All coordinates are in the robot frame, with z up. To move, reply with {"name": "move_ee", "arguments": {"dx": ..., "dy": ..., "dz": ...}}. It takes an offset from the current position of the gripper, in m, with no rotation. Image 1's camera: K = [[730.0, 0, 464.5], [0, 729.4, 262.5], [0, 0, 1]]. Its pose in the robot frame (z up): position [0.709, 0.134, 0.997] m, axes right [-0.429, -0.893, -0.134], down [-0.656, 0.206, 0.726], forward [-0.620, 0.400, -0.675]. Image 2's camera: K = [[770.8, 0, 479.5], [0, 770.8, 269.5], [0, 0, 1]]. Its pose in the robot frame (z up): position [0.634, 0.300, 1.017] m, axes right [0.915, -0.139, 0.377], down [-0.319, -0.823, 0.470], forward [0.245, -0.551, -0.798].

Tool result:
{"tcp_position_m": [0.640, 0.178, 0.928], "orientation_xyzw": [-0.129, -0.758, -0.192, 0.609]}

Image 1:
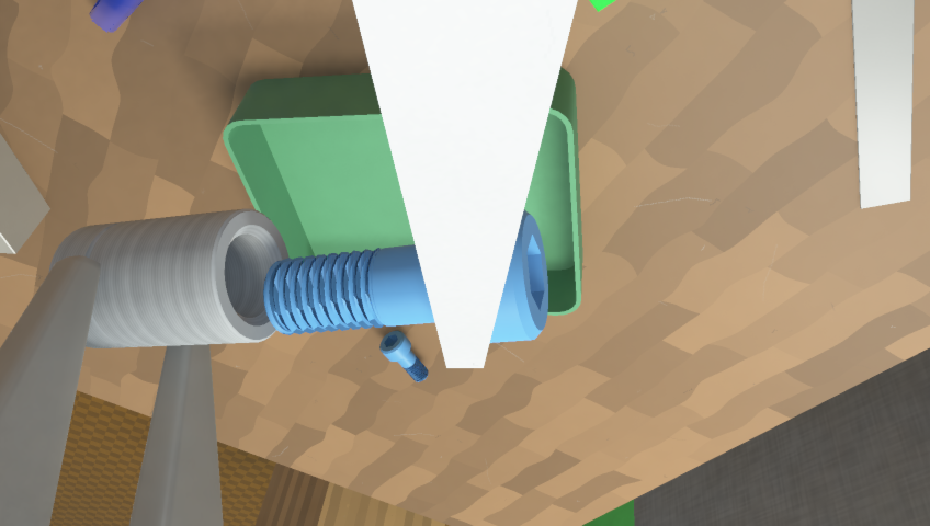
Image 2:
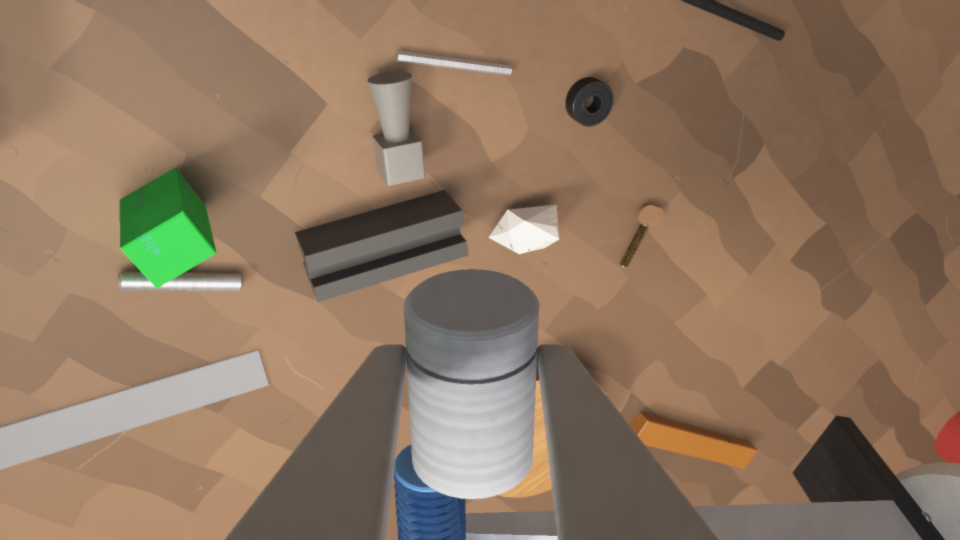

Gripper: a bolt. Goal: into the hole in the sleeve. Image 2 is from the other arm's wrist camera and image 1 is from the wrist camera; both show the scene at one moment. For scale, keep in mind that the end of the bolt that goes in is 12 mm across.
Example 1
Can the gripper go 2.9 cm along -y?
{"name": "move_ee", "arguments": {"dx": 0.000, "dy": -0.029, "dz": 0.000}}
